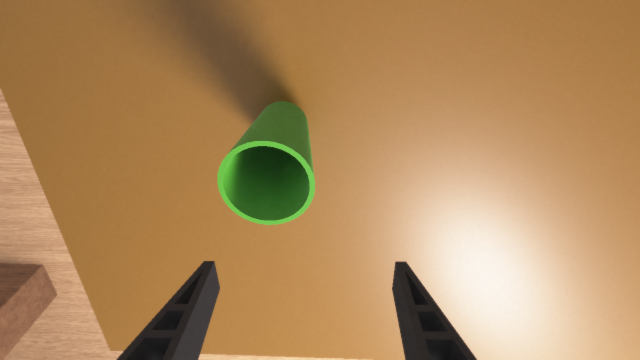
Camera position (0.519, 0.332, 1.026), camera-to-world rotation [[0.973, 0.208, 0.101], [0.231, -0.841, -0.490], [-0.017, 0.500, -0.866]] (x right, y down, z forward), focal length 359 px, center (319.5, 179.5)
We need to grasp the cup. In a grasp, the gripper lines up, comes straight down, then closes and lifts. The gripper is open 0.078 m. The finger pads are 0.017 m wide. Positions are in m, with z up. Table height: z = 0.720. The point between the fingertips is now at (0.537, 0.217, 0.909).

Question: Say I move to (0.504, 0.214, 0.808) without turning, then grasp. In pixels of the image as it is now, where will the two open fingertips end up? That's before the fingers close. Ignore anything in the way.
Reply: (207, 161) and (321, 161)

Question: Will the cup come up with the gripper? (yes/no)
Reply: yes

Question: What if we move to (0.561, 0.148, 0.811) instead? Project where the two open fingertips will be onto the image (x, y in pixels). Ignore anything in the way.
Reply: (272, 251) and (372, 251)

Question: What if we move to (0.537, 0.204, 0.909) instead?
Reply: (214, 295) and (384, 296)

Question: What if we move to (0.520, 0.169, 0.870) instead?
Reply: (199, 277) and (329, 278)

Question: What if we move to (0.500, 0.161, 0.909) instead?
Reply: (133, 340) and (286, 341)
